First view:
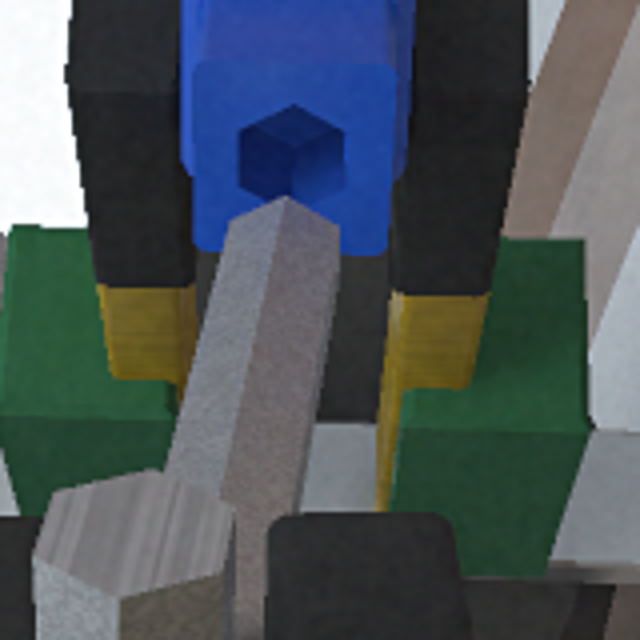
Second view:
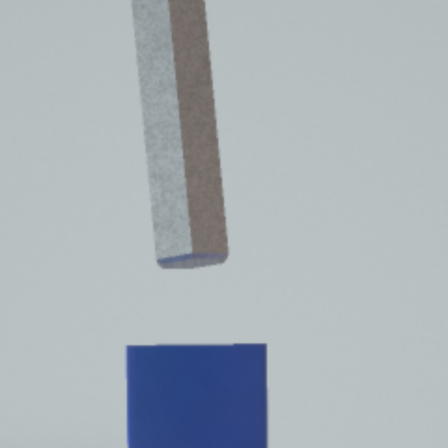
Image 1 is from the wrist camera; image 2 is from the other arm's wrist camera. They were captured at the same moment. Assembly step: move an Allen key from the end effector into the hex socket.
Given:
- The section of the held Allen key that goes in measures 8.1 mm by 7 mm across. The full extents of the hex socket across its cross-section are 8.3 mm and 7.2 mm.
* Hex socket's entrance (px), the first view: x=292, y=160
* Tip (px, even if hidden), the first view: x=285, y=248
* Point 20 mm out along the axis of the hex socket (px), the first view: x=285, y=322
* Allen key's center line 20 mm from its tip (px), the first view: x=248, y=422
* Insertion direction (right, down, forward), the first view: [0.07, -0.56, 0.82]
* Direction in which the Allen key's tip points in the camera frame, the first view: [0.15, -0.54, 0.83]
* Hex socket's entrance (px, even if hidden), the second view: x=196, y=347
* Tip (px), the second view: x=193, y=263
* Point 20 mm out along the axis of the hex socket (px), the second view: x=193, y=145
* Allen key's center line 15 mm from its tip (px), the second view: x=178, y=110
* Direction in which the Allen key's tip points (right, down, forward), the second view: [0.10, 1.00, 0.01]
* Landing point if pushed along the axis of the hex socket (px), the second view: x=194, y=346
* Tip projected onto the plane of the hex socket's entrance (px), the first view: x=288, y=186
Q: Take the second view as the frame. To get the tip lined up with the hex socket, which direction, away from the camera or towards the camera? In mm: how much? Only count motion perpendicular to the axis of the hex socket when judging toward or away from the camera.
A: 2.0 mm away
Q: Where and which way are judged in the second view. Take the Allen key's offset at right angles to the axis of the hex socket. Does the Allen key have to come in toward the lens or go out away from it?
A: out
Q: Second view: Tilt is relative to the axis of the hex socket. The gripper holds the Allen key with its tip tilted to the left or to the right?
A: The tip is tilted to the right.
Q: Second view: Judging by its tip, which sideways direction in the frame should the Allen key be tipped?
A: Left
